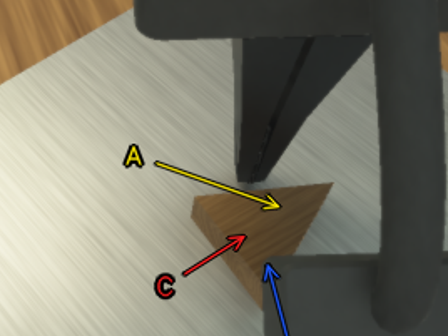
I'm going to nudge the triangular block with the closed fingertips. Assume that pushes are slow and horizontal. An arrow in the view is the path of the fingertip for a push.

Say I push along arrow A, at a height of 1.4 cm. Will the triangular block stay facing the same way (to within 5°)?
No
